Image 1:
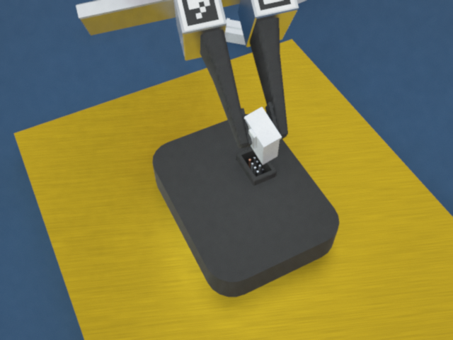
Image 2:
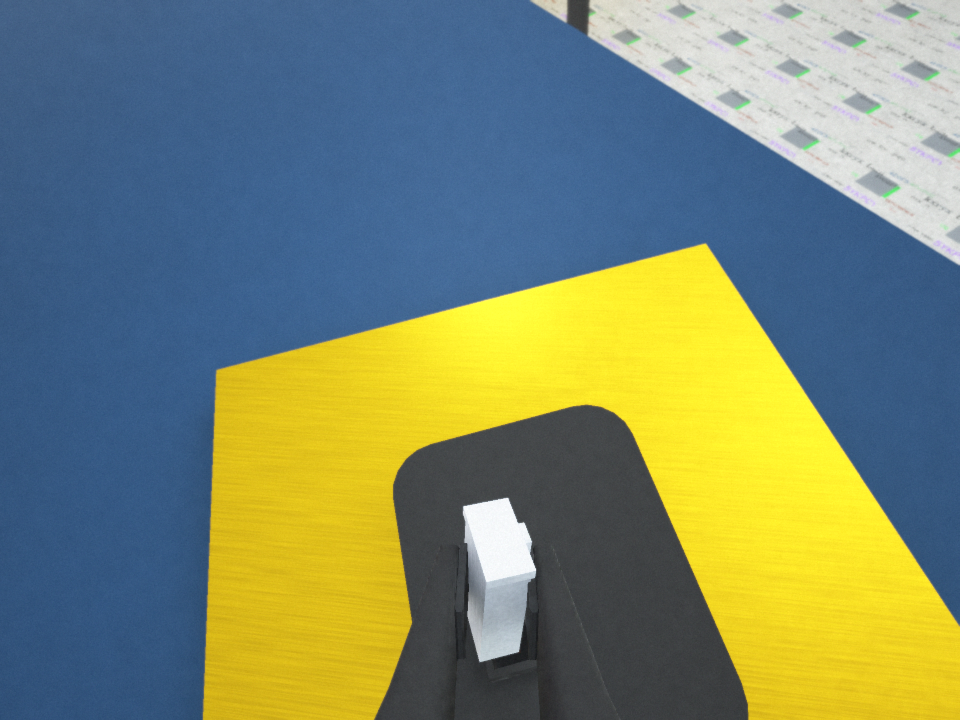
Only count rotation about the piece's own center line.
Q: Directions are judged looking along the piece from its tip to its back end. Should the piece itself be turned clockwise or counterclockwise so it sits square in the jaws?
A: counterclockwise
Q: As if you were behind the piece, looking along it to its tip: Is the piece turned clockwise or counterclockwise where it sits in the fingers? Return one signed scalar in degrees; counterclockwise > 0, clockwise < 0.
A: 16
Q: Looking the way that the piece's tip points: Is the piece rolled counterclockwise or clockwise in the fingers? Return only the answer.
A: counterclockwise
